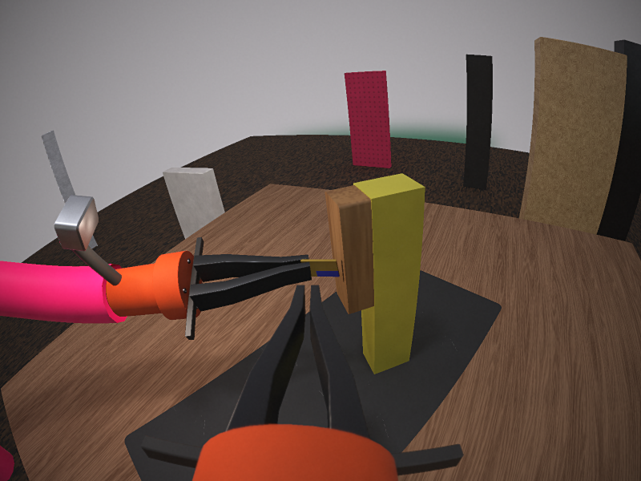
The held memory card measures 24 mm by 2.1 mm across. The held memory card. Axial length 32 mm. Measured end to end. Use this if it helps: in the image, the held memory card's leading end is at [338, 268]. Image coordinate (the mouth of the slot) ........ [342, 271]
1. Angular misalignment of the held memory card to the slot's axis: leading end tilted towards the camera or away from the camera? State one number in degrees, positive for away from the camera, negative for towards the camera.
-21
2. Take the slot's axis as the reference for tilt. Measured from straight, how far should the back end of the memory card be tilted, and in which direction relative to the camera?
21°, toward the camera
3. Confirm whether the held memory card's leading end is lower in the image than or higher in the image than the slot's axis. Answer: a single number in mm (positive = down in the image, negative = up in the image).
-4
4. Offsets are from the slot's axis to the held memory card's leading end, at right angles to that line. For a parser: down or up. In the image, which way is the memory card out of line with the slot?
up
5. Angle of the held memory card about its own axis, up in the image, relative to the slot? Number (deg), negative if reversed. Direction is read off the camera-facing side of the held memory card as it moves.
-17
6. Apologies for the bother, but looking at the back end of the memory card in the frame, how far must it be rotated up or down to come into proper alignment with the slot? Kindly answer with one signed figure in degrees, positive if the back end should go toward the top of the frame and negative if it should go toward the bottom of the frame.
-16°
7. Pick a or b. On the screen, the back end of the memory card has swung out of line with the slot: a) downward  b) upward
b
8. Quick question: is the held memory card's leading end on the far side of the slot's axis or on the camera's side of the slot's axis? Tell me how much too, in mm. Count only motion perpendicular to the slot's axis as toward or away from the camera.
Can't tell exactly from this view: probably between 2 mm to the far side and 19 mm to the far side. I'd look again from closer, or from another side.
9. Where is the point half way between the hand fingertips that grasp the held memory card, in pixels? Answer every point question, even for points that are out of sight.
[310, 267]
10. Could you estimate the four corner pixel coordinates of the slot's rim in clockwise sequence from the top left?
[340, 259], [342, 261], [344, 284], [343, 281]
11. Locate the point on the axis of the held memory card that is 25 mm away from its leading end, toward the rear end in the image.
[311, 268]
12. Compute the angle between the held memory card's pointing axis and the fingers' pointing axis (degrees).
17 degrees
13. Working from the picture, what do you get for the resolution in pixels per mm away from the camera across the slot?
0.3
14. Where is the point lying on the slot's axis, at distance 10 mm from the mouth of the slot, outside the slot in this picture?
[332, 274]
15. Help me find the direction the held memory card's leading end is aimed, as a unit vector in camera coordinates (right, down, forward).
[0.98, -0.01, -0.21]
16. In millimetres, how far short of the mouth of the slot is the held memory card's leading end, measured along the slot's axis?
2 mm
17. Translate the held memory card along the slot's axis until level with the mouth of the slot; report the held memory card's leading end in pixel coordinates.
[340, 267]
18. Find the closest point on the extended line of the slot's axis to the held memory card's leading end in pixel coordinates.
[340, 272]
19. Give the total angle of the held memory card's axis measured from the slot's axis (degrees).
26 degrees
